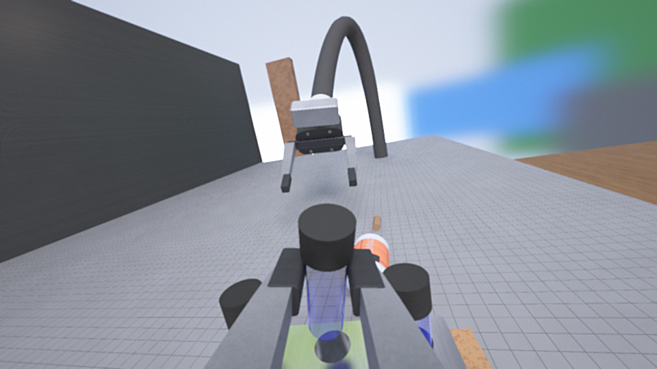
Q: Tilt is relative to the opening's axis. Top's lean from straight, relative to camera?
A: 19° toward the camera.
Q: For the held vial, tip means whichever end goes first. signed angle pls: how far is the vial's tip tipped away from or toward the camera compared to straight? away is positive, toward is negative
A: +19°
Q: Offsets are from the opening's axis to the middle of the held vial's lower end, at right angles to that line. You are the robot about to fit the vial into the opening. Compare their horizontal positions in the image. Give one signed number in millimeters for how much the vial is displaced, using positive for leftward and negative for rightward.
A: +0.8 mm
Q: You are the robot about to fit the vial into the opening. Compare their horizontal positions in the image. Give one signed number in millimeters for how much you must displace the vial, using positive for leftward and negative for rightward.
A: -0.8 mm
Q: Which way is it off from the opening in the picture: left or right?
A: Left
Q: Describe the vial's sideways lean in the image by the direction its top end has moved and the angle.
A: Right, 7°
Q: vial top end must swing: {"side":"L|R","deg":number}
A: {"side":"L","deg":7}
